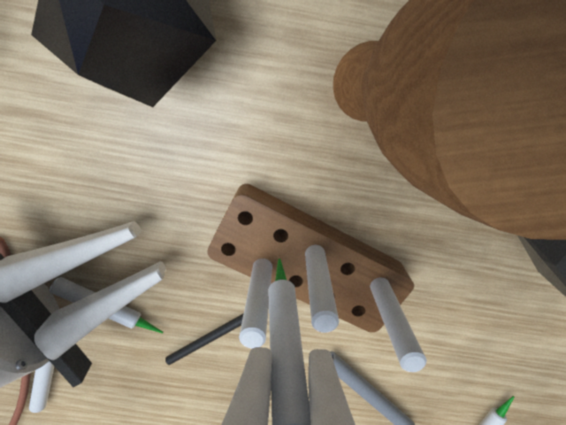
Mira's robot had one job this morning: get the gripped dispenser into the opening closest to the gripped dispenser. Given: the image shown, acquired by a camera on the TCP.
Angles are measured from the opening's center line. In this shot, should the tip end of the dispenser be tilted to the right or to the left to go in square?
It should be tilted to the right.
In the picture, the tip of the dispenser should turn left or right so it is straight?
right
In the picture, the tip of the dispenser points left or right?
left
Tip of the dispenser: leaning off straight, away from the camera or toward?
Toward
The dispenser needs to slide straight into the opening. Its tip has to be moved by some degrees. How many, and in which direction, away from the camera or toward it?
7.9 degrees, away from the camera.
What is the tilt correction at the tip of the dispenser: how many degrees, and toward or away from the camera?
7.9° away from the camera
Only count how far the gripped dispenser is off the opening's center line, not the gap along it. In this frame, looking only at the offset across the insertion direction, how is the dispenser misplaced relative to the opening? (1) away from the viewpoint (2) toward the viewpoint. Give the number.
2
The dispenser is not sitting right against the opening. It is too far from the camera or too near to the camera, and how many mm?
Too near to the camera, by 1.2 mm.
